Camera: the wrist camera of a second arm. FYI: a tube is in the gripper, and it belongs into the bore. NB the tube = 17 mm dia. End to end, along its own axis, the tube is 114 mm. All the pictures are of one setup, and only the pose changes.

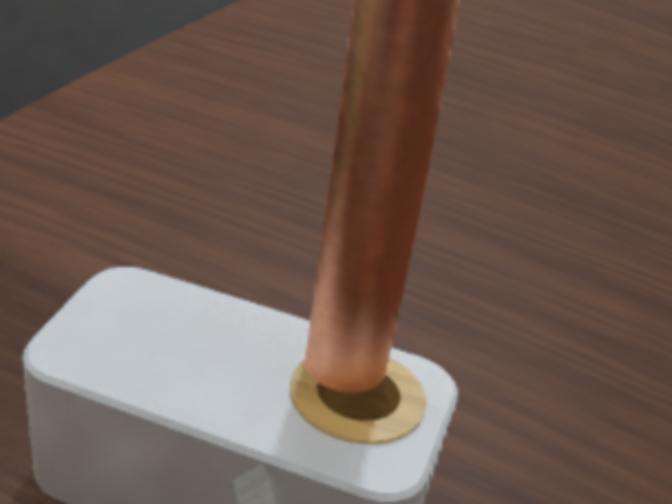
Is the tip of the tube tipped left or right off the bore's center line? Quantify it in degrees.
right, 1°
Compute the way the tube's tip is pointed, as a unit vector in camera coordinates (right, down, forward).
[-0.04, 0.74, 0.67]

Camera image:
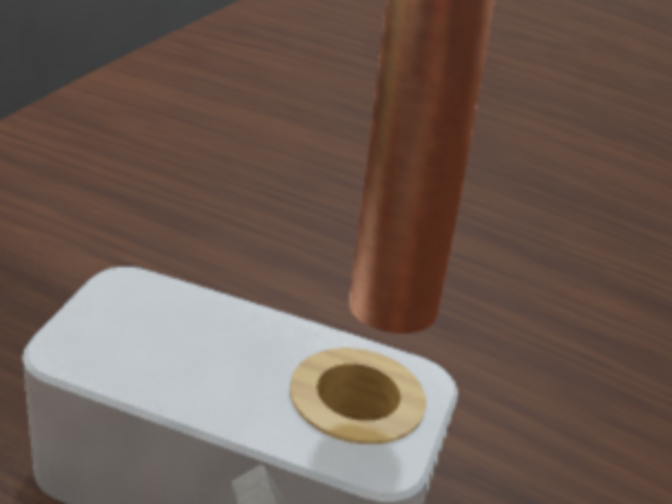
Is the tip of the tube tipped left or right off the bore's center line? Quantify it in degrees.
right, 2°
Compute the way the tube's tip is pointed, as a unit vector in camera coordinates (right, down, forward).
[-0.02, 0.76, 0.65]

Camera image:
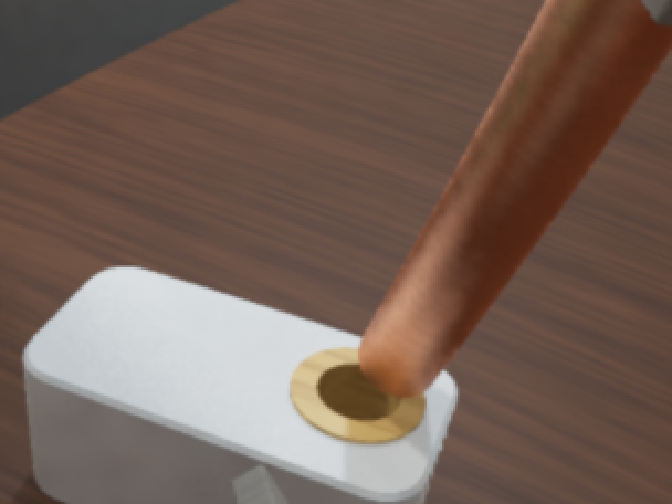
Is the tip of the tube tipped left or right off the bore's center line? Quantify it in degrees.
left, 11°
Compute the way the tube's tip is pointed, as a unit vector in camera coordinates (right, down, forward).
[-0.12, 0.43, 0.89]
